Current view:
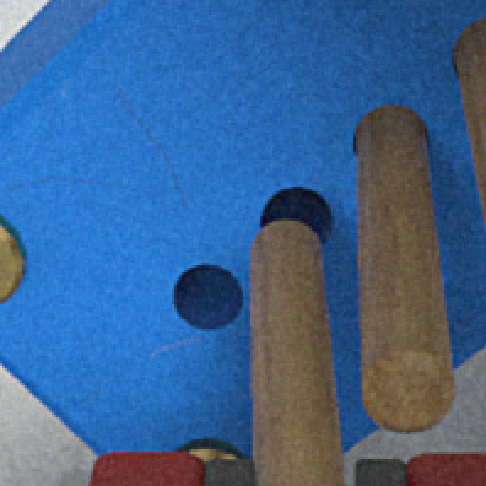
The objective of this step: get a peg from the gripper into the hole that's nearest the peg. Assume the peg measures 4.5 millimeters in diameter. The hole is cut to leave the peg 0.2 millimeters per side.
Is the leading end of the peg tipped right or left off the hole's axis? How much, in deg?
Left, 3 degrees

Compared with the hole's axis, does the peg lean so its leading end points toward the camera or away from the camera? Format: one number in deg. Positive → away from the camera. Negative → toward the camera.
-1

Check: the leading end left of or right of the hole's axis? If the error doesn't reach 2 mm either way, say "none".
none

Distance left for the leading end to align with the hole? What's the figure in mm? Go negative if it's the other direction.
-0.6

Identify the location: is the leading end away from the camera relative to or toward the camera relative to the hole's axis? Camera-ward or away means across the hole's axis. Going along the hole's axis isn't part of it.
Toward

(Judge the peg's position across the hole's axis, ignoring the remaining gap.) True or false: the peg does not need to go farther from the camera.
False

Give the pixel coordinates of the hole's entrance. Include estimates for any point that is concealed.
x=296, y=222

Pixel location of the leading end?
x=285, y=250

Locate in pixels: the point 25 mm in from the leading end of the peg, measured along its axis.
x=297, y=448

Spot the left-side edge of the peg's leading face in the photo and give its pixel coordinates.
x=260, y=249

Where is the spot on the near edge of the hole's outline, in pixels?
x=298, y=186

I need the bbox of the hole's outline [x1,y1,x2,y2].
[260, 186, 333, 256]

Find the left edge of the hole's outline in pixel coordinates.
x=260, y=220

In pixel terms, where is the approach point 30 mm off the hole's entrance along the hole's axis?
x=284, y=435

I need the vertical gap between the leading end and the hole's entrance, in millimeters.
8.8 mm

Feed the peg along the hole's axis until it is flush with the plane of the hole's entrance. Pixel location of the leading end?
x=289, y=199
